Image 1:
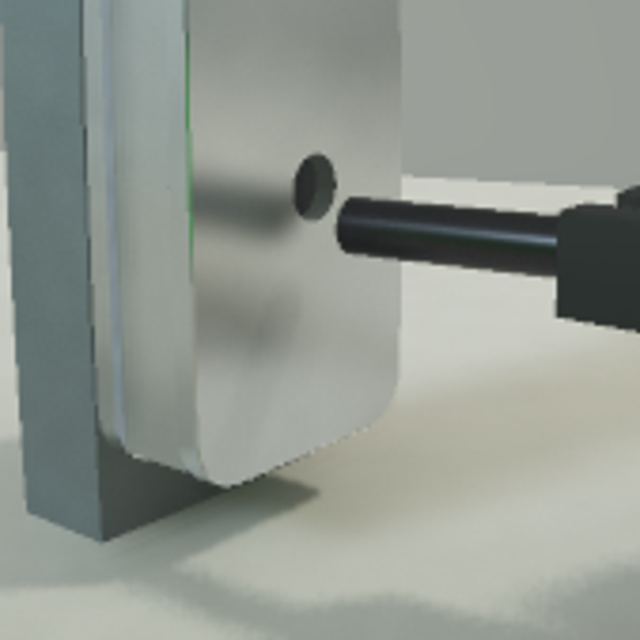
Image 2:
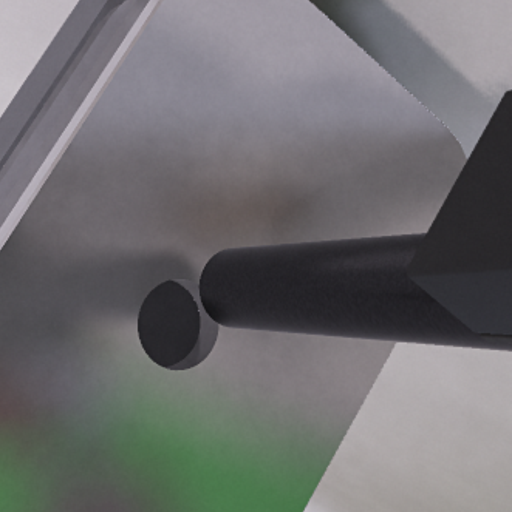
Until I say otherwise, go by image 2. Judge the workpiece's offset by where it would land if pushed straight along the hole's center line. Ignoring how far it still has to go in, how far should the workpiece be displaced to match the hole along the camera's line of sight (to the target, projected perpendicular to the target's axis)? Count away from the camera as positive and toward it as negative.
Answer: -2.8 mm
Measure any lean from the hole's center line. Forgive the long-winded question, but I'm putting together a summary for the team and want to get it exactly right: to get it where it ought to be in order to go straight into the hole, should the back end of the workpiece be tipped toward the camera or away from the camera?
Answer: Away
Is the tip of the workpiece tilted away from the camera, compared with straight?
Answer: Yes
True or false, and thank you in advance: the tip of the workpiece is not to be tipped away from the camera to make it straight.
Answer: True
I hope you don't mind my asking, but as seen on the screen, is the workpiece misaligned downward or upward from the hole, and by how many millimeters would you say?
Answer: Upward, 4.9 mm
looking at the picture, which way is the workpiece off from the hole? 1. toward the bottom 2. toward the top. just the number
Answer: 2
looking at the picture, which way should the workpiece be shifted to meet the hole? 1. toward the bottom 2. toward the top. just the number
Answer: 1
